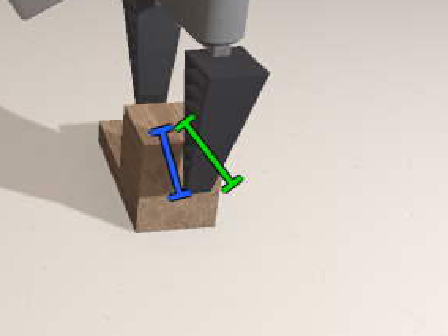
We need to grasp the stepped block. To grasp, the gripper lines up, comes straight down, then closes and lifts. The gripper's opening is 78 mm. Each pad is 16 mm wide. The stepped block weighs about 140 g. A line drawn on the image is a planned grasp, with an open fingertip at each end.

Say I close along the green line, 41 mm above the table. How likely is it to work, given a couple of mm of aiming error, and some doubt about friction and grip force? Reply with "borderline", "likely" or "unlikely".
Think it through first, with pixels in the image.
Open fingertips: [184, 122] and [232, 184]
Way in: clear.
The fingers overlap it by 26 mm from their tips.
Width at the pads: 50 mm
Once gripped, the pads press on it head-on.
Weight: about 140 g
Center of mass: [162, 161], 28 mm horizontally from the middle of where it's gripped
The pads can hold that.
Answer: likely
